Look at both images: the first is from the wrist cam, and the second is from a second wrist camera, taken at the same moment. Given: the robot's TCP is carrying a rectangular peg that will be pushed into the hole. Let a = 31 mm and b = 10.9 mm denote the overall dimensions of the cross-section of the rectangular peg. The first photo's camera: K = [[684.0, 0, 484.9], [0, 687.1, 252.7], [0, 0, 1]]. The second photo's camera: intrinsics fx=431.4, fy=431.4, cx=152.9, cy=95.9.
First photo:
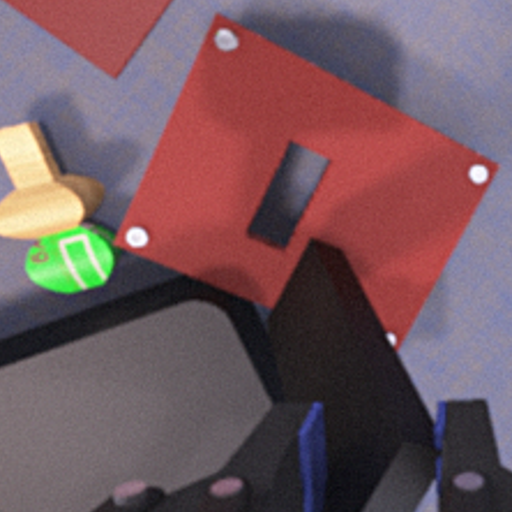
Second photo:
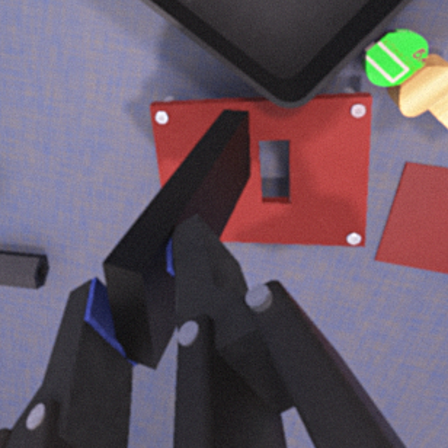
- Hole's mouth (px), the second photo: (275, 173)
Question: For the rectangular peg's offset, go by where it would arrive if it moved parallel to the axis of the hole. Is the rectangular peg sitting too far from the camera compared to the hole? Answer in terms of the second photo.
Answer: No
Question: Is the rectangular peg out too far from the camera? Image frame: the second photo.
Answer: No
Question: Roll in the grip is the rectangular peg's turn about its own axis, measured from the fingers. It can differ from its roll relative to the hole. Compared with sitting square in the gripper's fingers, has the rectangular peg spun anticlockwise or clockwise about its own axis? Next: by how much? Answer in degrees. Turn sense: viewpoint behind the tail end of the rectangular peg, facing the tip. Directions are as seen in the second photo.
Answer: Clockwise, 34 deg
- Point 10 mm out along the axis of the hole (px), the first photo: (285, 206)
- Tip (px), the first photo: (304, 285)
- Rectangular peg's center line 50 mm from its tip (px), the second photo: (197, 207)
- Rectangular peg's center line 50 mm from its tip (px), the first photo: (337, 373)
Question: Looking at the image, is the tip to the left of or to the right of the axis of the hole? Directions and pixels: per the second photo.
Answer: Left
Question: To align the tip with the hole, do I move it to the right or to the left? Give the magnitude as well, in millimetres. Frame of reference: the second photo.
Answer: Right, 16.1 mm
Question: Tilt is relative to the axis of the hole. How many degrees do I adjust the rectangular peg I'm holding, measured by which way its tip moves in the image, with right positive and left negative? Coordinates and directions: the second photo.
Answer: -14°
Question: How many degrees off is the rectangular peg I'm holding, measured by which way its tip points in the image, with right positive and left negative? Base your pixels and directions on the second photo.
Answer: 14°
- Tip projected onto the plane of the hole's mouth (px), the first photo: (305, 275)
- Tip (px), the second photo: (237, 142)
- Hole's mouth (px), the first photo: (287, 198)
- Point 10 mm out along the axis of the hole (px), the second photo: (276, 185)
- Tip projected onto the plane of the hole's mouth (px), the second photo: (238, 133)
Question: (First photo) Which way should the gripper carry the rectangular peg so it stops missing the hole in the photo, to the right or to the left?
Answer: It should carry it to the left.
